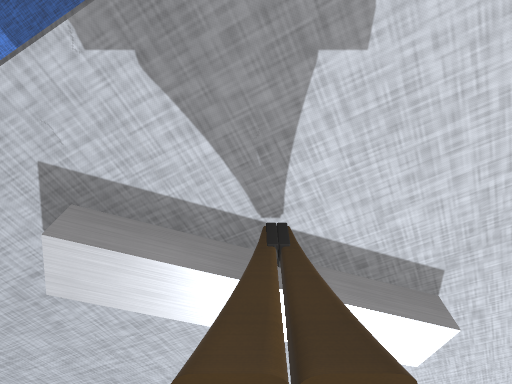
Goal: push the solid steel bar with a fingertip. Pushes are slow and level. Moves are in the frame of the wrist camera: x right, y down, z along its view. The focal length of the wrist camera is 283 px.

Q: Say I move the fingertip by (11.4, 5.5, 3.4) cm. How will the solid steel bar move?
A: It slides along with almost no turn.
